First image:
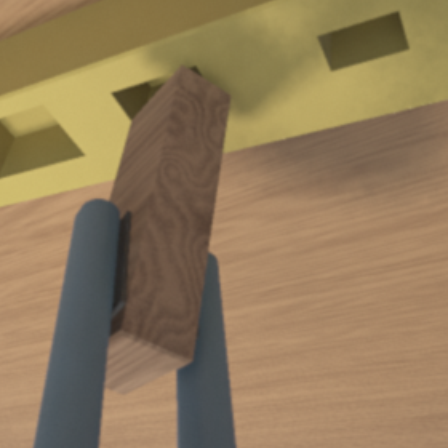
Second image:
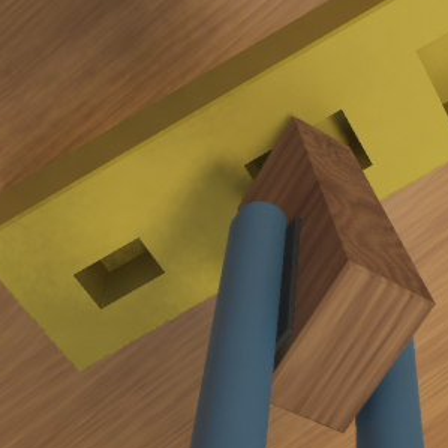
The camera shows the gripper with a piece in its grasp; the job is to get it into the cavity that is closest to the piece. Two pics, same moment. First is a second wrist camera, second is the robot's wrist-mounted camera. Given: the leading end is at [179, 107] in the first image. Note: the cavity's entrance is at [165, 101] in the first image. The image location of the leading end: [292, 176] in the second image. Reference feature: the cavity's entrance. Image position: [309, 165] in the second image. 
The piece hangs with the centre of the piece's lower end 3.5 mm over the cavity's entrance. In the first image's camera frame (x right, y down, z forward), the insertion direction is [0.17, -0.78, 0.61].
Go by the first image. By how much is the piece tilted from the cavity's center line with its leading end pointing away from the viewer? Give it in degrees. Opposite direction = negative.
0
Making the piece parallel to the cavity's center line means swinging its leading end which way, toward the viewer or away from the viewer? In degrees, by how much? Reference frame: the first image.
0°
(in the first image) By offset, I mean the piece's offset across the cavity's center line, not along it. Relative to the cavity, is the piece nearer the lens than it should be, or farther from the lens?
Nearer
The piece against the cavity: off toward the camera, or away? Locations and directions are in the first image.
toward the camera
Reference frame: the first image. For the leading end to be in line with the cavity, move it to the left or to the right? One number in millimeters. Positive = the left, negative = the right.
+4.1
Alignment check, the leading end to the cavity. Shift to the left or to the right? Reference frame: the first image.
left
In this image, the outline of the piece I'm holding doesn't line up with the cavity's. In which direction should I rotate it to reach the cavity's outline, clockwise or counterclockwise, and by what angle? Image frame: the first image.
Clockwise, 29°.
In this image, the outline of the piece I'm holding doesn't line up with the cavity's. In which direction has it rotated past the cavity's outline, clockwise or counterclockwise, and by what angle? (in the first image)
Counterclockwise, 29°.
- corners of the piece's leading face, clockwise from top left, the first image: [182, 65], [228, 93], [176, 143], [134, 119]
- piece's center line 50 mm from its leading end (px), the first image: [146, 257]
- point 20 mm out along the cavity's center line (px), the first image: [153, 152]
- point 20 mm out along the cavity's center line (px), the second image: [320, 195]
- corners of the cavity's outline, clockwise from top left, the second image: [243, 165], [341, 108], [372, 164], [278, 219]
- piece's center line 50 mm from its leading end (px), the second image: [321, 271]
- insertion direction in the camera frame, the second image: [-0.16, -0.39, 0.91]
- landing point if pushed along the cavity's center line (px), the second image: [291, 172]
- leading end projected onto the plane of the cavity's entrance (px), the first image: [181, 98]
